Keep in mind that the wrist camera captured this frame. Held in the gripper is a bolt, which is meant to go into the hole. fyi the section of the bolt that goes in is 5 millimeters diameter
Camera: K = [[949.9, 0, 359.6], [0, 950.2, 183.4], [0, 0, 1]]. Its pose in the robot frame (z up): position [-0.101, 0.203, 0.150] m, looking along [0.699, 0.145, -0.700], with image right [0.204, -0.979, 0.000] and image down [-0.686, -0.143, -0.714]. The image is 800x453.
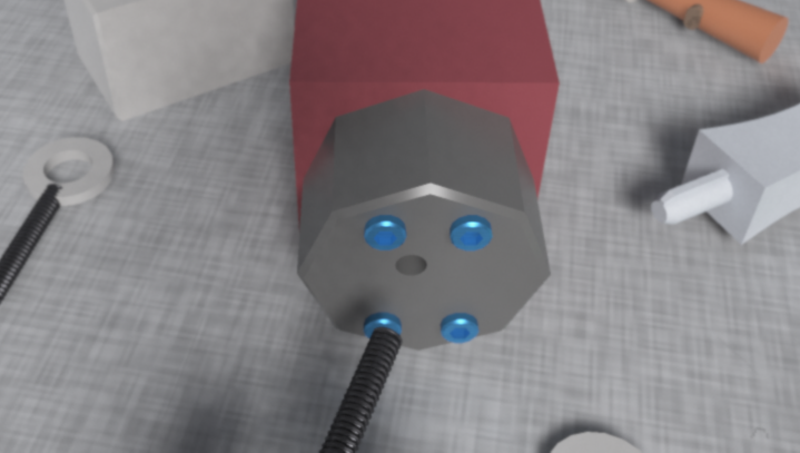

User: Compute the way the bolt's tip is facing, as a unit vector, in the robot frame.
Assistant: [0.98, -0.17, 0.07]
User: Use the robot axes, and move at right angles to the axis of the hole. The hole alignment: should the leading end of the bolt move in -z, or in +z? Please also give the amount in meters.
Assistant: -z, 0.0051 m
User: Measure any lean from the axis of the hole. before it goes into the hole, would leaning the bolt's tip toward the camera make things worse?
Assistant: yes
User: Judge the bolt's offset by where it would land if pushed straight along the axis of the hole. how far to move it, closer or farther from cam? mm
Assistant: farther, 5.3 mm
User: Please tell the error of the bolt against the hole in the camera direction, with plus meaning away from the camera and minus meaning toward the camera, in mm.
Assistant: -5.3 mm
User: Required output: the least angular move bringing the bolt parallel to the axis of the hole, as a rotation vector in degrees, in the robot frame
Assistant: [-1, 4, 21]
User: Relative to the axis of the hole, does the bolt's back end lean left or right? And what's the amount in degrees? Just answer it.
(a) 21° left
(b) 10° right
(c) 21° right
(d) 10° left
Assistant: a
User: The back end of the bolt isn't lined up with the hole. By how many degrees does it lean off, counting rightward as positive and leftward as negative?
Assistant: -21°
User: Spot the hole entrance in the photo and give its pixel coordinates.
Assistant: (411, 265)
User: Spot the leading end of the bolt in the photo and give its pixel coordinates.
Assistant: (388, 335)
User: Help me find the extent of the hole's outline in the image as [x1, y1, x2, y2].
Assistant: [395, 255, 426, 275]
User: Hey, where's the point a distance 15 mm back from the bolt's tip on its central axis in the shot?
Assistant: (351, 419)
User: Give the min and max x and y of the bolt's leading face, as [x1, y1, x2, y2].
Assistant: [373, 325, 402, 345]
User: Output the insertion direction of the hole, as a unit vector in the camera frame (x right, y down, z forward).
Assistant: [0.01, -0.70, 0.71]
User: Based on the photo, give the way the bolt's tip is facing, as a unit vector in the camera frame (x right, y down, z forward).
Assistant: [0.36, -0.70, 0.62]
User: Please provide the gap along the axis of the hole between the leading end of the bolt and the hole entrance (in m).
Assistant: 0.0185 m
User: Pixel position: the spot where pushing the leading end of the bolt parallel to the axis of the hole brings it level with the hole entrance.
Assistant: (386, 245)
